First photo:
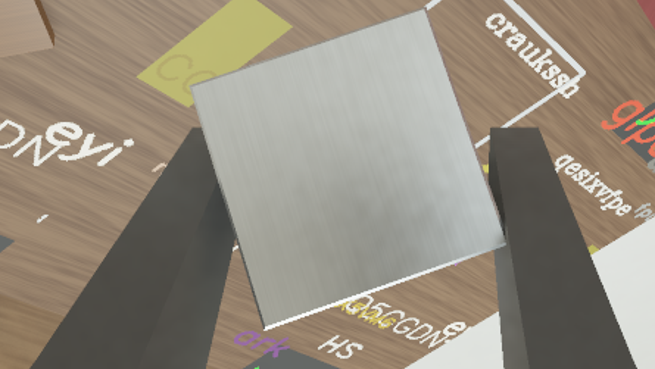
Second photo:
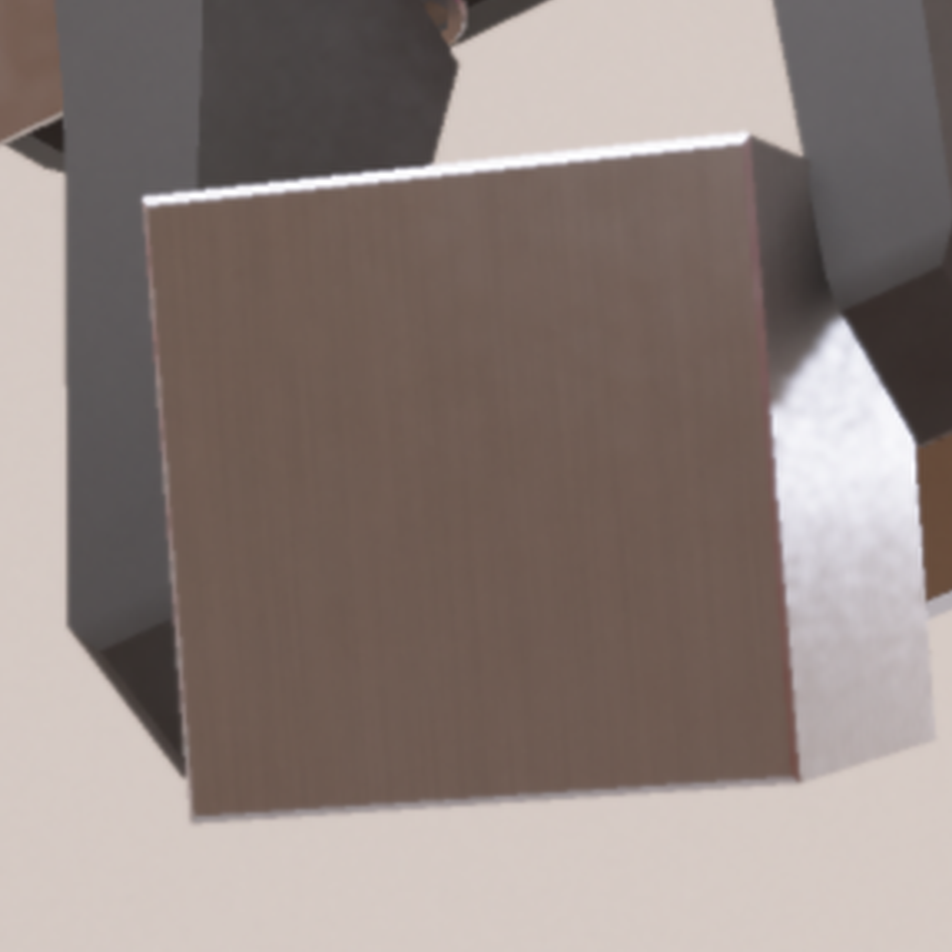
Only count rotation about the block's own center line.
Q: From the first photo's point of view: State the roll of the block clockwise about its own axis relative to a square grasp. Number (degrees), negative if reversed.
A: -19.0
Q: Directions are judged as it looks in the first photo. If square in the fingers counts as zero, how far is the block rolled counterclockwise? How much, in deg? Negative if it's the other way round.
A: 19.0
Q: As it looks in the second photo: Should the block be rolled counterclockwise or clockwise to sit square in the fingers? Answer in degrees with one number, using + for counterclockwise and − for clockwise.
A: 19.0
